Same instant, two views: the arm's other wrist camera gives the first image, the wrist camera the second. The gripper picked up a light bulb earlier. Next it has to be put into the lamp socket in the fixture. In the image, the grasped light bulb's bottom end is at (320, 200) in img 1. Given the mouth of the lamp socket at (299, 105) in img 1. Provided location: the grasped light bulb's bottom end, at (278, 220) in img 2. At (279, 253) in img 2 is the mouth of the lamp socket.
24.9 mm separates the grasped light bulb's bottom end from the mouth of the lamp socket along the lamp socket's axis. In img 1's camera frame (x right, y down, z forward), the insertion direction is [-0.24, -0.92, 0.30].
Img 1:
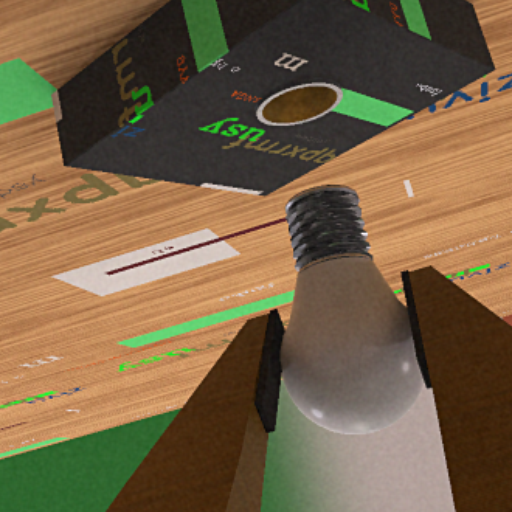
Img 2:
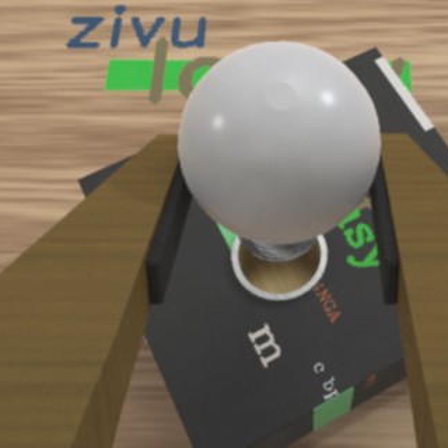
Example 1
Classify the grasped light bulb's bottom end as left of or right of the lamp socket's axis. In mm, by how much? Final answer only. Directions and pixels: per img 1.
left, 1 mm

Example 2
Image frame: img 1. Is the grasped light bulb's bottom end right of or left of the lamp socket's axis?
left
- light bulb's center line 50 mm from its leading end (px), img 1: (368, 427)

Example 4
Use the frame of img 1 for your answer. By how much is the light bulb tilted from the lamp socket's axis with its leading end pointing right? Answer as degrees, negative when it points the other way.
+3

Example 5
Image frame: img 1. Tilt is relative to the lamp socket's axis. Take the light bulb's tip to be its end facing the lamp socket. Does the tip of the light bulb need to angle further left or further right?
Further left
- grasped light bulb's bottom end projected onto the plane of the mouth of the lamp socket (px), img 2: (282, 269)
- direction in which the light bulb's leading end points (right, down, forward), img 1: [-0.18, -0.91, 0.38]

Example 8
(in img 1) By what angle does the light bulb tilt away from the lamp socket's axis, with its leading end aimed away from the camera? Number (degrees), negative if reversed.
+5

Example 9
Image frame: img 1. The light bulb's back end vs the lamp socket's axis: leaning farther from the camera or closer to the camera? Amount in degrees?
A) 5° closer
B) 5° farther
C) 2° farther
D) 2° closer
A
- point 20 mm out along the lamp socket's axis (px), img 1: (321, 184)
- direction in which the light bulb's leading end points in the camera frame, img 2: [-0.04, 0.46, 0.88]
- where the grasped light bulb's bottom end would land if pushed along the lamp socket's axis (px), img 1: (293, 100)
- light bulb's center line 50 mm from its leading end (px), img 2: (280, 98)

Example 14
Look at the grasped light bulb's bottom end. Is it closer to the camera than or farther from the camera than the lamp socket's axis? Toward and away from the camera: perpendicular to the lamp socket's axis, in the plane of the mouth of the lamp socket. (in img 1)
closer
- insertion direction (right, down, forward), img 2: [0.00, 0.55, 0.83]

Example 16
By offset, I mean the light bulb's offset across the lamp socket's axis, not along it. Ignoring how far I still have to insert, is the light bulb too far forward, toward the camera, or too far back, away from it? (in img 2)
It's too far forward.

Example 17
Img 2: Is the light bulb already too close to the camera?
Yes

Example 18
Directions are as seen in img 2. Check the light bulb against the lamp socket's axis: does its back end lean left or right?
right
